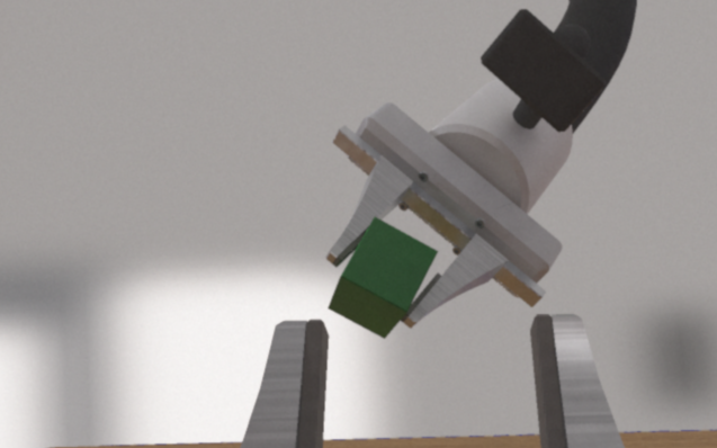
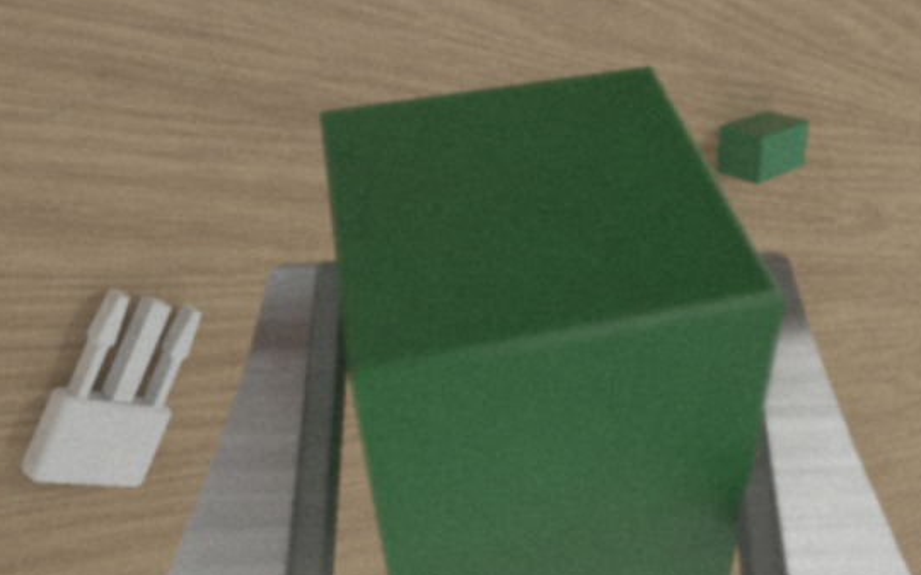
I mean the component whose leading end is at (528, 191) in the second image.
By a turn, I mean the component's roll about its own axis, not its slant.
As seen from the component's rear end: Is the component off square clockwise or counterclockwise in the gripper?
Clockwise

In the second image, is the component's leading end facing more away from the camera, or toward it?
Toward
